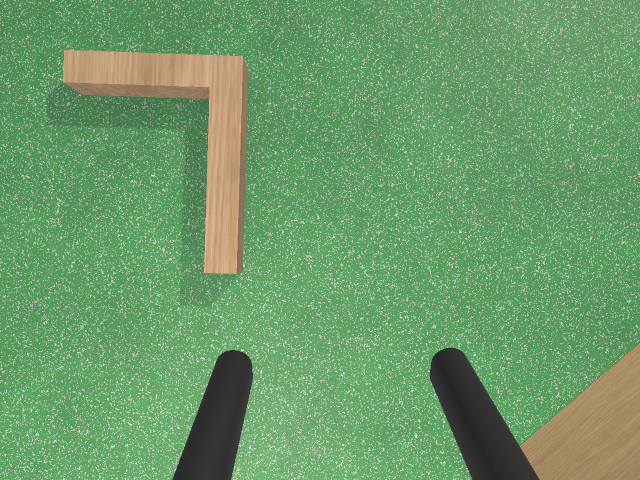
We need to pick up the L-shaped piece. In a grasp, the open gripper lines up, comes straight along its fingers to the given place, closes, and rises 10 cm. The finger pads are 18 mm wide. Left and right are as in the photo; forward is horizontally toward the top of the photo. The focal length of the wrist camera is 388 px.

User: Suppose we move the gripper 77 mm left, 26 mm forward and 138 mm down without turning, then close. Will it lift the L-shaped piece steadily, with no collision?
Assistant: Yes.

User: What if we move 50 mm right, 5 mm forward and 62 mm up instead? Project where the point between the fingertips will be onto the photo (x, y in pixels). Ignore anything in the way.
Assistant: [593, 439]

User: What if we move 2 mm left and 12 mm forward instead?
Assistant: [337, 336]
